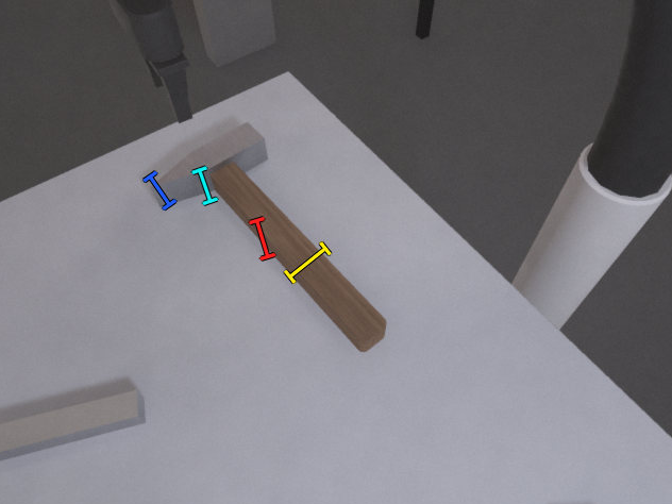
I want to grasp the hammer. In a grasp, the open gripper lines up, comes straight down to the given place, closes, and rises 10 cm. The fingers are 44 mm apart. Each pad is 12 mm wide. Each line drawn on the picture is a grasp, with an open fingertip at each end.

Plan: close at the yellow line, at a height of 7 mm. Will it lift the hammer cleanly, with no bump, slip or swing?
No
